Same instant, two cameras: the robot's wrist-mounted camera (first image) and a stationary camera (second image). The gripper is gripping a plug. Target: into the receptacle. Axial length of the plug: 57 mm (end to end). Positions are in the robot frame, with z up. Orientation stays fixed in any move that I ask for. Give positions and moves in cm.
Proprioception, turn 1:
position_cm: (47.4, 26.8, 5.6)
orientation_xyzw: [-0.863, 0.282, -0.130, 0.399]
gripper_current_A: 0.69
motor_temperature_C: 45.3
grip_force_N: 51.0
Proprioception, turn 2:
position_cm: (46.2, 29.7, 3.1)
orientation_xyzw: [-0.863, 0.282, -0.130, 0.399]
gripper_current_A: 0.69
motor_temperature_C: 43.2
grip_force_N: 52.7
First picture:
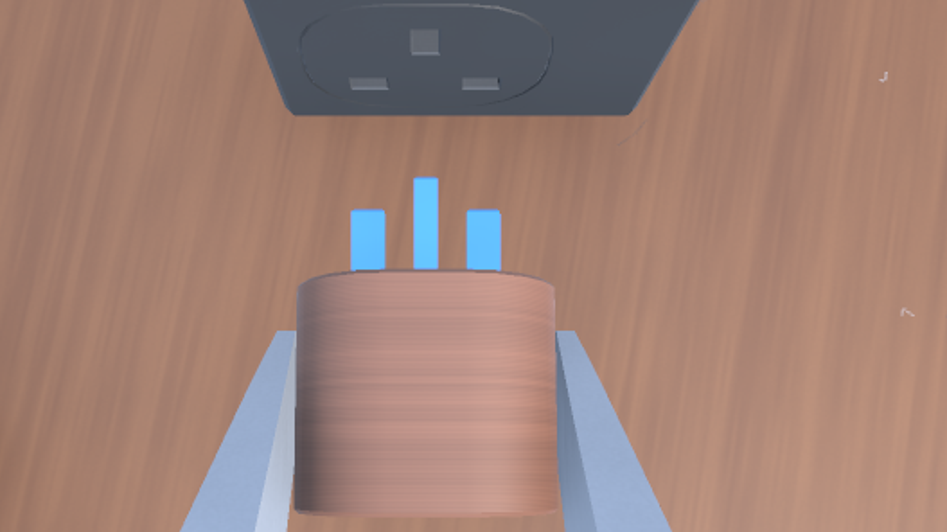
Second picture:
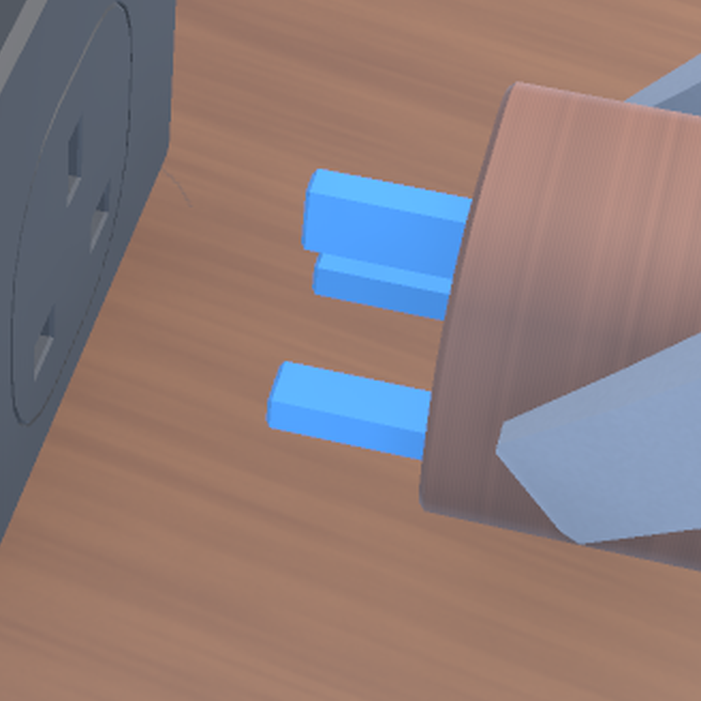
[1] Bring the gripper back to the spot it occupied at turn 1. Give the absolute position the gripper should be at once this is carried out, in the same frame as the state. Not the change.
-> (47.4, 26.8, 5.6)
